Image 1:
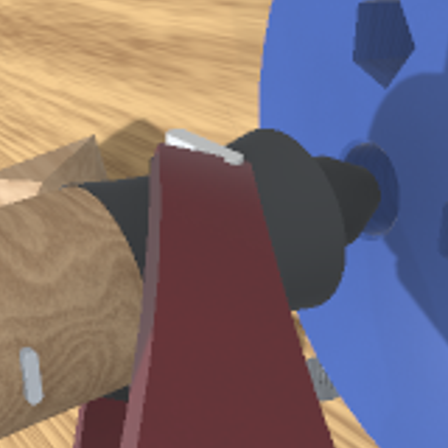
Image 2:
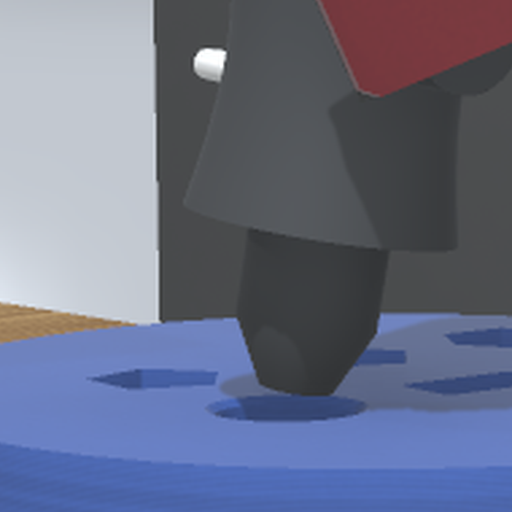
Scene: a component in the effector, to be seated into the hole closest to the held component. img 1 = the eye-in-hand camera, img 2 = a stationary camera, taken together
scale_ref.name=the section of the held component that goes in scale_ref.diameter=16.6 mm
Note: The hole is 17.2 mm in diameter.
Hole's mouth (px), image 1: (365, 190)
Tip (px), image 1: (363, 189)
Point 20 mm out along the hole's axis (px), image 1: (273, 203)
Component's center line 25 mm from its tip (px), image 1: (254, 228)
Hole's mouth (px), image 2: (287, 407)
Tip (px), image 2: (295, 387)
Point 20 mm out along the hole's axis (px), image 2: (285, 234)
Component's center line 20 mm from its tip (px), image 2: (322, 217)
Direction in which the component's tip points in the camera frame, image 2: [-0.16, 0.97, 0.17]
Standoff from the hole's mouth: 2 mm
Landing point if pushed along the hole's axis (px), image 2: (295, 404)
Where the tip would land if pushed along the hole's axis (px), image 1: (372, 188)
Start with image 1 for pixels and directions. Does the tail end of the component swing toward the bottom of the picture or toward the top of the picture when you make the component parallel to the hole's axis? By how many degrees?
9° up
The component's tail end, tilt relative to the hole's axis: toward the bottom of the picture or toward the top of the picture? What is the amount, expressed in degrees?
9° down
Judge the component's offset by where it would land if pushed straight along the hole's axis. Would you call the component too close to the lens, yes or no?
Yes
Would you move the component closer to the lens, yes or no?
No
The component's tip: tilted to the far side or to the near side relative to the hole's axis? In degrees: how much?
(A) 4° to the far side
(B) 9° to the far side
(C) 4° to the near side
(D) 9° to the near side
A
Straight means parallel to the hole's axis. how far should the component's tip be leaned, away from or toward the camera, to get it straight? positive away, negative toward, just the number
-4°
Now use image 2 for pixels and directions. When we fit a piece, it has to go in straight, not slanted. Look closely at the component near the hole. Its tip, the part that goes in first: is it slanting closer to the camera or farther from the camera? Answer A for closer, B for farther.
B
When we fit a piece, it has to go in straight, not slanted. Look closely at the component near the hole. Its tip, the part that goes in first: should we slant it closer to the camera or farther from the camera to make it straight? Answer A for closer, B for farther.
A
